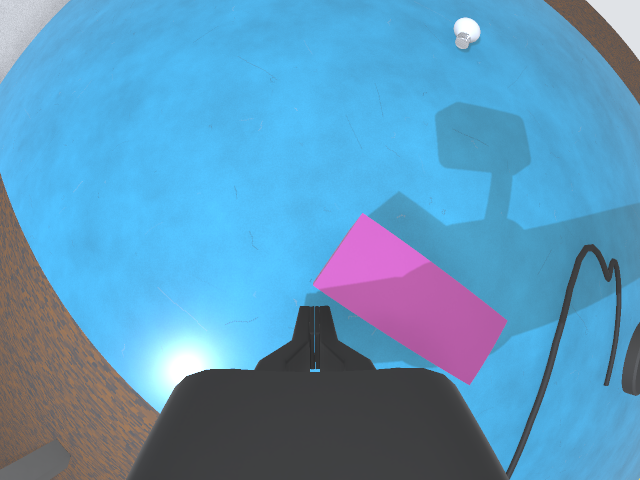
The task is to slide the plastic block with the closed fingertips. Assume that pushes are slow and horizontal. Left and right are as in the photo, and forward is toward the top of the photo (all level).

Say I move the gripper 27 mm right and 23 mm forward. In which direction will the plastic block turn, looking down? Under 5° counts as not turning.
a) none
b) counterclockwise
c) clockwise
c

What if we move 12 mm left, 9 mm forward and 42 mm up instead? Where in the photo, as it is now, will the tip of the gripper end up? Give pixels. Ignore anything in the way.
[282, 319]

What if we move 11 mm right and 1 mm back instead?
[335, 324]
